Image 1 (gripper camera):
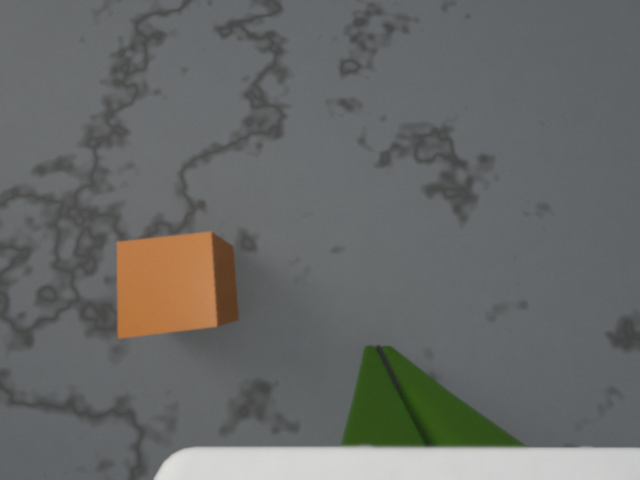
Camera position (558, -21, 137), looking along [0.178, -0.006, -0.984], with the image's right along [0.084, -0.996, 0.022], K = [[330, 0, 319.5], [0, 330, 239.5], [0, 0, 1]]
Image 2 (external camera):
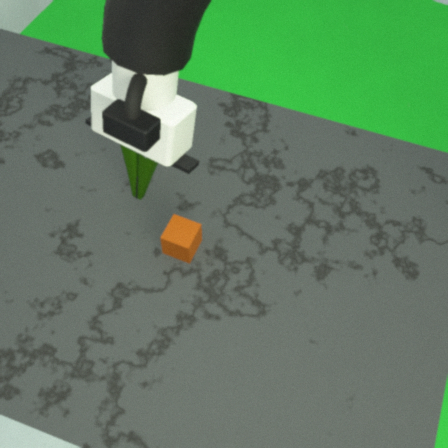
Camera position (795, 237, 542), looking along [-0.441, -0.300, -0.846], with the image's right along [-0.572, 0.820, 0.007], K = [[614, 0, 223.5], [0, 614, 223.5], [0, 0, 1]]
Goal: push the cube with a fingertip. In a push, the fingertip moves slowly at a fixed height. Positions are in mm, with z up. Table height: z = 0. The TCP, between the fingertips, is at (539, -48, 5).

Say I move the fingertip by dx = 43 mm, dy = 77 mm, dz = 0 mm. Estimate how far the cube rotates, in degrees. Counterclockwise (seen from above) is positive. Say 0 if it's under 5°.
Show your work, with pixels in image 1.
The push goes from (377, 354) to (194, 229).
In image 1, it goes mostly left.
The center of mass is at (184, 285). Projected to the push's height, it's at (194, 286).
The push's line passes above the center of mass.
Pushing left, above the center of mass, turns it counterclockwise.
Answer: 28
